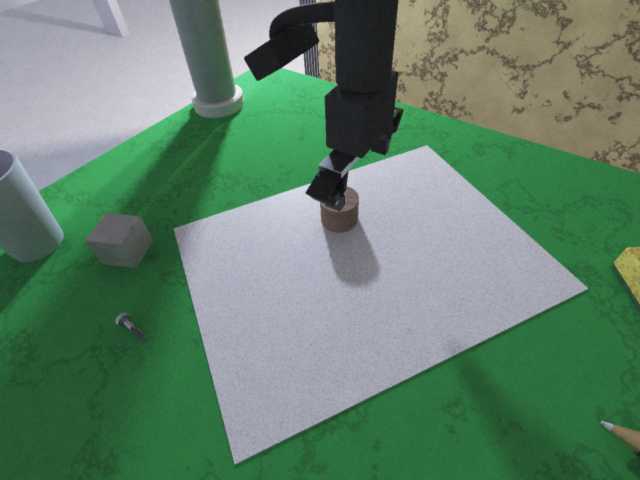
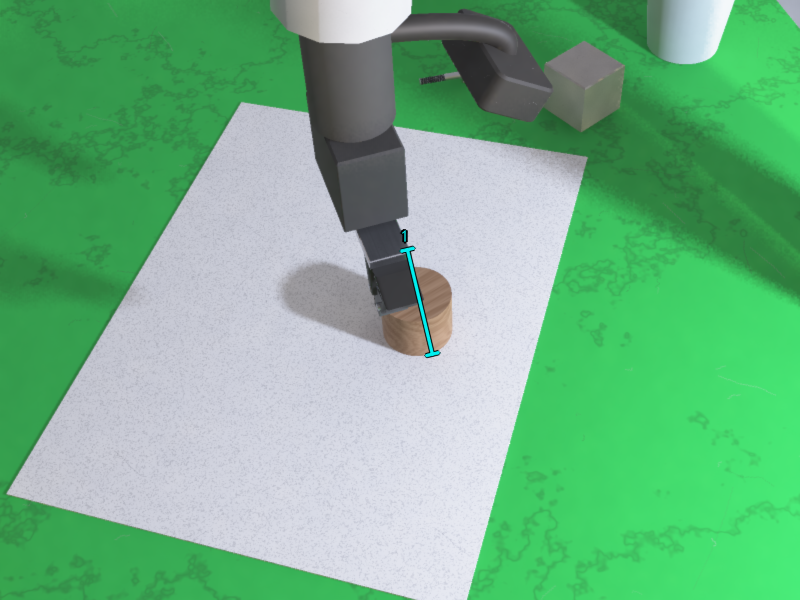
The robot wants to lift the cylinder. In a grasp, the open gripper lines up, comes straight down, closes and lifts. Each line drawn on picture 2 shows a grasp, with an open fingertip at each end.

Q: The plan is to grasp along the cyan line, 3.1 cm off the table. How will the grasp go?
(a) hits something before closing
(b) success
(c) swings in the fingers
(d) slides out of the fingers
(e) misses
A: b
